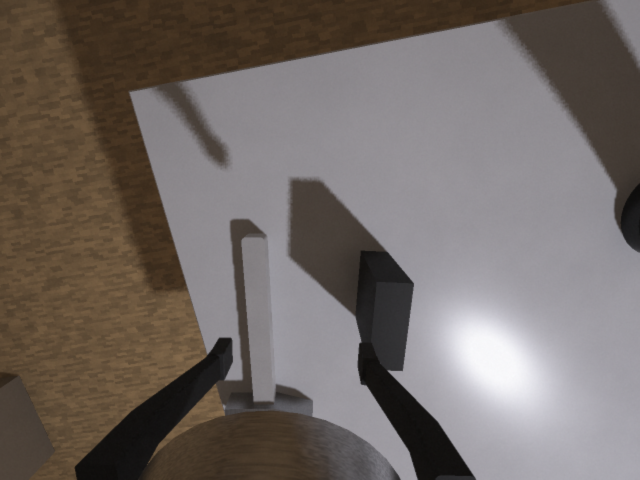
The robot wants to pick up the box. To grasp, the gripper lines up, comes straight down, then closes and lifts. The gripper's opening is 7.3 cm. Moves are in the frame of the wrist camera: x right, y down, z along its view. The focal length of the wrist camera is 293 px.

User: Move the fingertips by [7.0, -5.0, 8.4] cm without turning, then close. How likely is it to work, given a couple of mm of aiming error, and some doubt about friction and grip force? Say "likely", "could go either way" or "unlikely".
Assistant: could go either way

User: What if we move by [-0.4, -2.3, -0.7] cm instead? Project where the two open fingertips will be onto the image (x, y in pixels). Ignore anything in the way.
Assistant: [221, 314] and [352, 319]

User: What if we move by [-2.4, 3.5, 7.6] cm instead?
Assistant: [230, 358] and [317, 361]
